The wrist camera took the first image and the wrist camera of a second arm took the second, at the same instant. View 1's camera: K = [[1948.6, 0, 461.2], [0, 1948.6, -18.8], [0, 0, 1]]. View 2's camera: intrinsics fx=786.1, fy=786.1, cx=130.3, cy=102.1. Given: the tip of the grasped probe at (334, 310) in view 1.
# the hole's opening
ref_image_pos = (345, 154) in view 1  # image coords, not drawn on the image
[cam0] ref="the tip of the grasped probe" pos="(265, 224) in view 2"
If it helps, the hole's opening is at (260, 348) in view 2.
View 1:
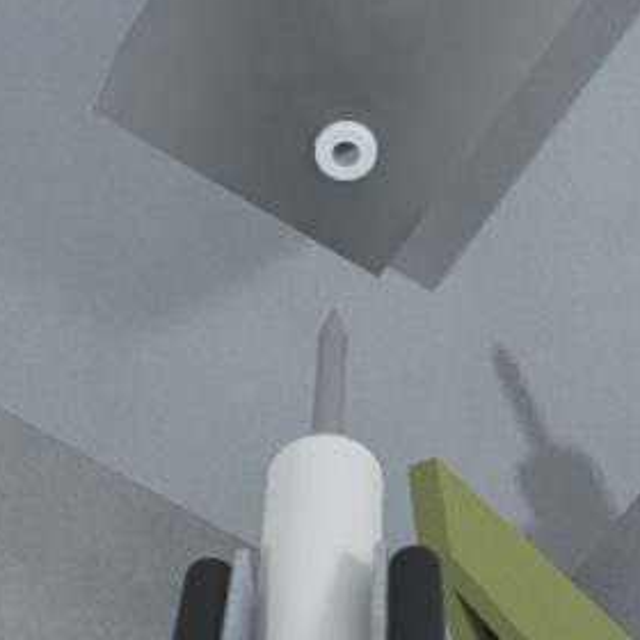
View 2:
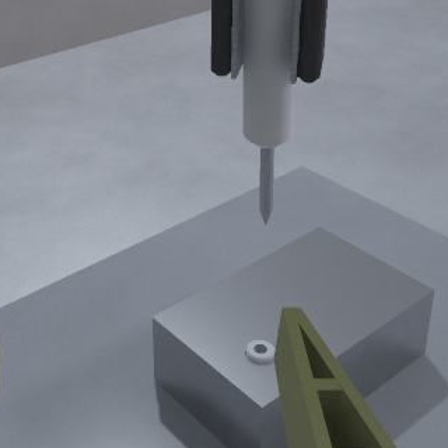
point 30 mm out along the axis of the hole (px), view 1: (333, 297)
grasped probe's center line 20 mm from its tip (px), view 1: (325, 466)
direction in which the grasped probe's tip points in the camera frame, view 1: [-0.03, -0.45, 0.89]
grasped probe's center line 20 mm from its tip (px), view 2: (267, 139)
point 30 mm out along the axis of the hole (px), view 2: (265, 229)
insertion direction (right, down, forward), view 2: [0.04, 0.91, 0.42]
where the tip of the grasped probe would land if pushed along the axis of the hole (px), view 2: (260, 350)
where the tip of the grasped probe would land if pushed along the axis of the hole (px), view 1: (346, 158)

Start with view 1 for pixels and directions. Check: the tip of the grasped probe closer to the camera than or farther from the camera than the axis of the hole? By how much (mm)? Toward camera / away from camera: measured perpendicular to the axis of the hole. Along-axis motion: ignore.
0.5 mm farther

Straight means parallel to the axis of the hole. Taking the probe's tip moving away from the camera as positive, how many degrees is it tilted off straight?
-7°

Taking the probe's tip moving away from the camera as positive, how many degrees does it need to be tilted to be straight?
7°

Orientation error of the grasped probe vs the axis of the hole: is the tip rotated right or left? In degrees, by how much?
1 deg left
